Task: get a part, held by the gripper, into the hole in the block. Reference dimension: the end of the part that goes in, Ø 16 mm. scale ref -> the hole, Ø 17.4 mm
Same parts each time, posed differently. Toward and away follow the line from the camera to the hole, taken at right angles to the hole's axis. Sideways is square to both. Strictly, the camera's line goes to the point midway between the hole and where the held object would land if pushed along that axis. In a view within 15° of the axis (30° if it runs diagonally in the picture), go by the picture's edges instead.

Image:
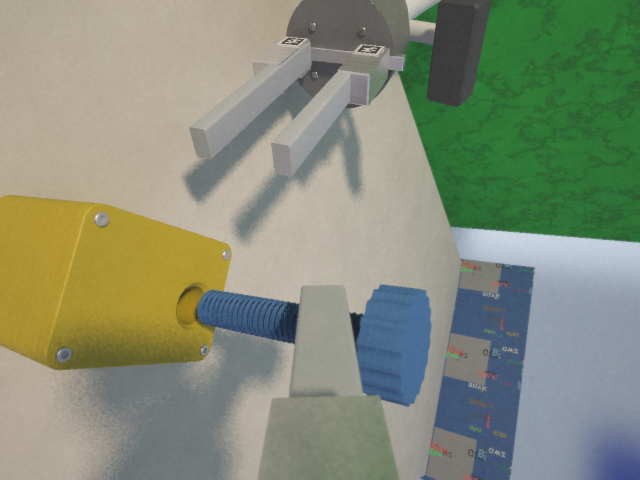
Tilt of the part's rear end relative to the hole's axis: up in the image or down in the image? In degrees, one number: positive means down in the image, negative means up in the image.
-2
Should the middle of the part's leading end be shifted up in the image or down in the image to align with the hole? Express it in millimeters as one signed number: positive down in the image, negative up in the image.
1
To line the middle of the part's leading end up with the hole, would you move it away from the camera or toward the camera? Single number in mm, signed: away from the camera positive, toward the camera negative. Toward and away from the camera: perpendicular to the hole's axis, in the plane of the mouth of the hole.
-2

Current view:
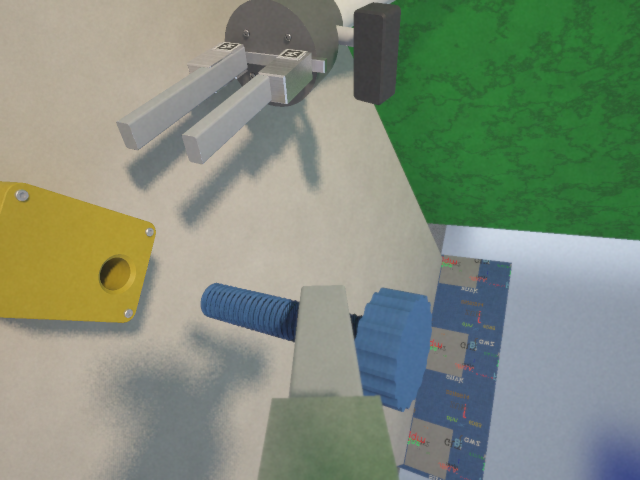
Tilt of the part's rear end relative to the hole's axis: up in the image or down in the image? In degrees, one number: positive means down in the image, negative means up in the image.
1
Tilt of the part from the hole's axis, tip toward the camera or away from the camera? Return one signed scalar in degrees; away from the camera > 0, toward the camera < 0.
2
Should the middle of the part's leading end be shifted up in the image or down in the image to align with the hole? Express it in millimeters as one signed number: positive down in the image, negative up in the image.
-2
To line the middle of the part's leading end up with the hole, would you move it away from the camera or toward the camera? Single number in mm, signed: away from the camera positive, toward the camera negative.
-1

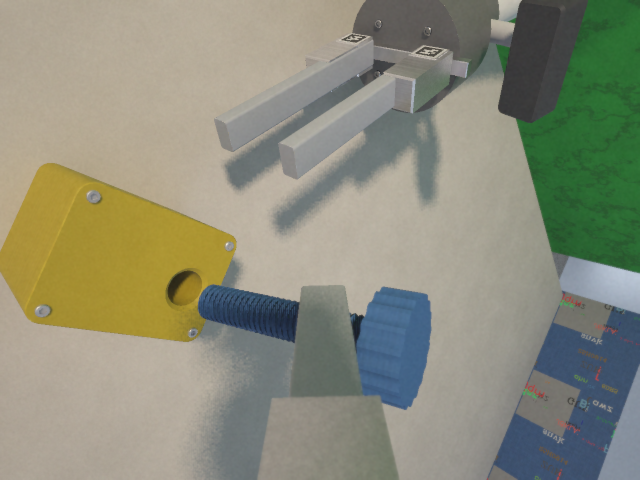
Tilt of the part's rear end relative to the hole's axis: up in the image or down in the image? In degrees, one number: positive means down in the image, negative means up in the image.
-15
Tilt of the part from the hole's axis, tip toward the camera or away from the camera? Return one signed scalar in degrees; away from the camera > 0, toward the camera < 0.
-8
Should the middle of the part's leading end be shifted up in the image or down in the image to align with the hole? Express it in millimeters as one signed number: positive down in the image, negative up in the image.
1
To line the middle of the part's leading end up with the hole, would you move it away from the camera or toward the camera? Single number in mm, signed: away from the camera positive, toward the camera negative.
-1

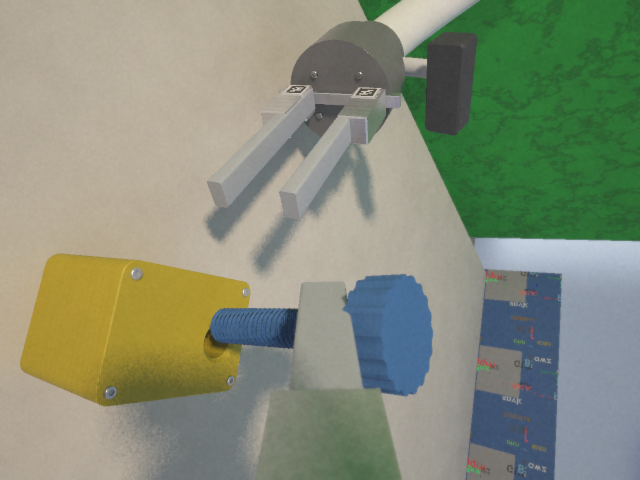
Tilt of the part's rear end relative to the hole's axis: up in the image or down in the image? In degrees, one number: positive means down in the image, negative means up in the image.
-5
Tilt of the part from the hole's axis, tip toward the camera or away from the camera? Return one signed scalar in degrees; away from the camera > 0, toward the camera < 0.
7
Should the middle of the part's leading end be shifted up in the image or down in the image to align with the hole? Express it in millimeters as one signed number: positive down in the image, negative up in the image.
7
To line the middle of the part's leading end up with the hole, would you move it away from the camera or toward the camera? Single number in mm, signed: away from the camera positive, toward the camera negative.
13

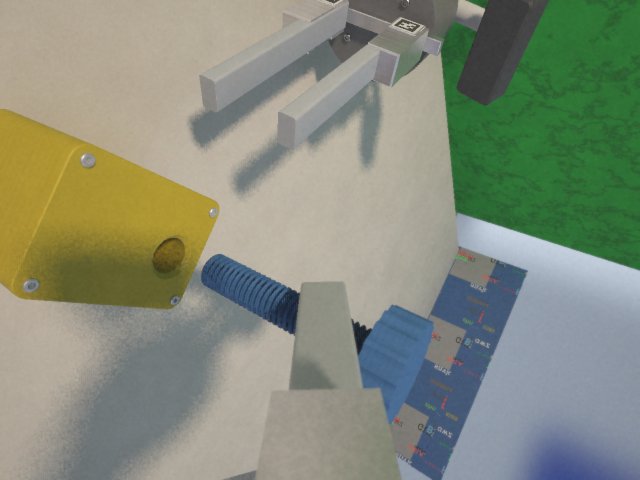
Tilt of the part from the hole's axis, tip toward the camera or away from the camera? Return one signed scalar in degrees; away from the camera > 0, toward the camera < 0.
-1
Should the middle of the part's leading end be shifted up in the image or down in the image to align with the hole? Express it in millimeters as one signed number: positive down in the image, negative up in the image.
4
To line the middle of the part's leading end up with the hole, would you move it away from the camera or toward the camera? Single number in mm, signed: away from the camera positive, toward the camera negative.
-4

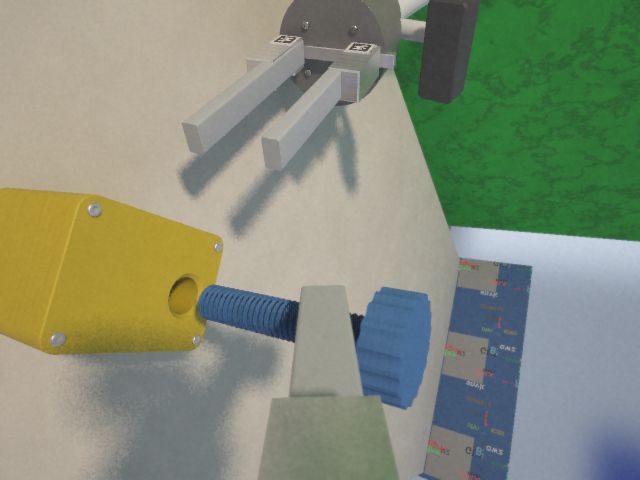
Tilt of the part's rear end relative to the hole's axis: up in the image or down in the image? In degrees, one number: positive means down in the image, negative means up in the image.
0
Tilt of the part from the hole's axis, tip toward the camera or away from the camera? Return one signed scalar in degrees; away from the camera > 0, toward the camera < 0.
0
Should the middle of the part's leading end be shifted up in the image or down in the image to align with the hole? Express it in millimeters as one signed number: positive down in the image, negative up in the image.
0
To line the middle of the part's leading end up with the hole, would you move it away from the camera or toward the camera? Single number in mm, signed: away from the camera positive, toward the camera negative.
0

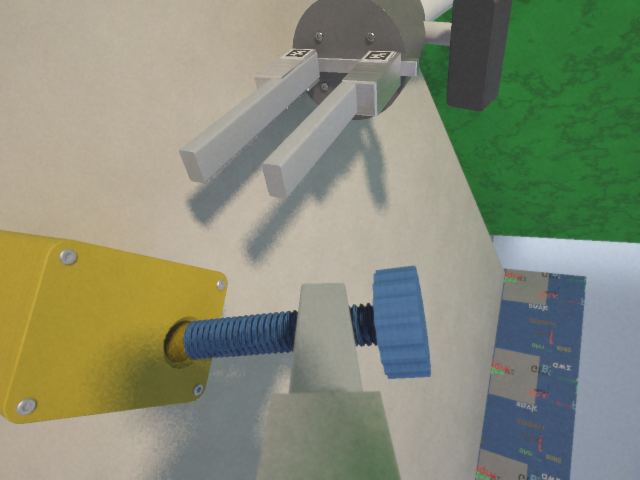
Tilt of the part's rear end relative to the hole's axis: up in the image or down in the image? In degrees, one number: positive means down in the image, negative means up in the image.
-19
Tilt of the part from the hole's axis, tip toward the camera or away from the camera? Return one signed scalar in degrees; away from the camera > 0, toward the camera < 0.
-12
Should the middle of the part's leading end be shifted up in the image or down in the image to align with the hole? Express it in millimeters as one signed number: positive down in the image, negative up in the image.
2
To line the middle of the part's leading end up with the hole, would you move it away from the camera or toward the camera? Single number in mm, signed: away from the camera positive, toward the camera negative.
-1

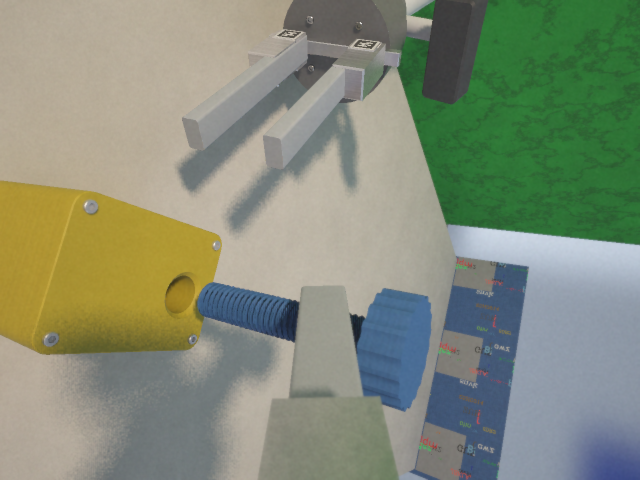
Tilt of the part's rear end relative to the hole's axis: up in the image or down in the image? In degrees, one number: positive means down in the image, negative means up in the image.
0
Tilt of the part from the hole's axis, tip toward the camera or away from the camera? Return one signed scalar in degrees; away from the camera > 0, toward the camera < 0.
0
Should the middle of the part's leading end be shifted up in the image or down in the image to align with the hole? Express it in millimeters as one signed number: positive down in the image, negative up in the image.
1
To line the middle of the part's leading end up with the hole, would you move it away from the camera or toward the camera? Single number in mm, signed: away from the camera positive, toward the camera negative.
-2
